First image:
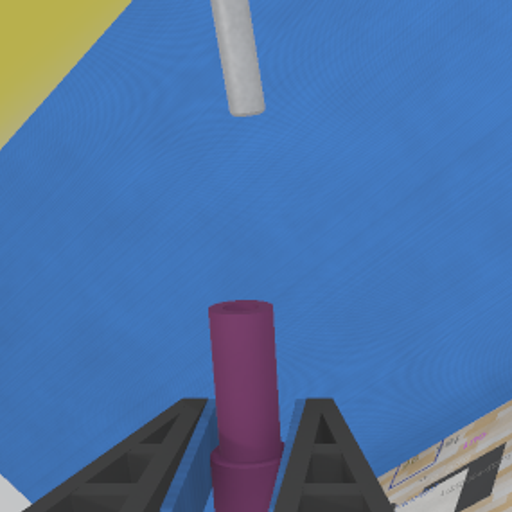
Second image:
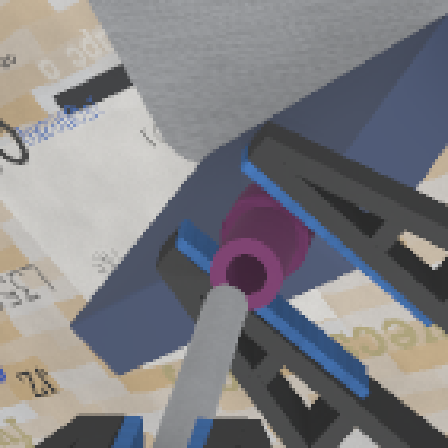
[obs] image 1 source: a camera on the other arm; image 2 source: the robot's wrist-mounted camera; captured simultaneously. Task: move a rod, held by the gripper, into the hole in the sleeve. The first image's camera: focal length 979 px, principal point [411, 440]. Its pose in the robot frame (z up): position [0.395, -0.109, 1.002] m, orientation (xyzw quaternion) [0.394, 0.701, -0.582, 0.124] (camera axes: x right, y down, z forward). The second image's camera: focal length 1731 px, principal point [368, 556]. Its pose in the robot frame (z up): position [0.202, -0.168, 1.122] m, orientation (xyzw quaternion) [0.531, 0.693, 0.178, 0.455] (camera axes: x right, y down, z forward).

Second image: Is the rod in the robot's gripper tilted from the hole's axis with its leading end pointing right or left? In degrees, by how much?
0 degrees

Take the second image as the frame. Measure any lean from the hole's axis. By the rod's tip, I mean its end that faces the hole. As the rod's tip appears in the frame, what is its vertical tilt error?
Tip tilted up

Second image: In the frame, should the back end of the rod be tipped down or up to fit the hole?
up

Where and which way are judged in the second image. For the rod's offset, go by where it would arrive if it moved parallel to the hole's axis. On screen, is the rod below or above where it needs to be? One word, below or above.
above

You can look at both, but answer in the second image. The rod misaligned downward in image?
No
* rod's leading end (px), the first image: [248, 114]
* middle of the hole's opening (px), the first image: [240, 307]
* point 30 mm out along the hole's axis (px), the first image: [225, 80]
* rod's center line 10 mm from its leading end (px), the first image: [234, 33]
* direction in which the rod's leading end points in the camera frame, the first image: [0.10, 0.90, 0.43]
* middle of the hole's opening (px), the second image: [246, 274]
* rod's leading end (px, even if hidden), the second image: [226, 303]
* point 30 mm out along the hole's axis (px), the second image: [213, 336]
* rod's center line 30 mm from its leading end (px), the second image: [188, 417]
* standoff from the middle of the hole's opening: 25.8 mm
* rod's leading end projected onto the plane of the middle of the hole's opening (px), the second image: [253, 254]
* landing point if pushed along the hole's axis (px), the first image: [260, 305]

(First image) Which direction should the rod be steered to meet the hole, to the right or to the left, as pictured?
It should be steered to the left.
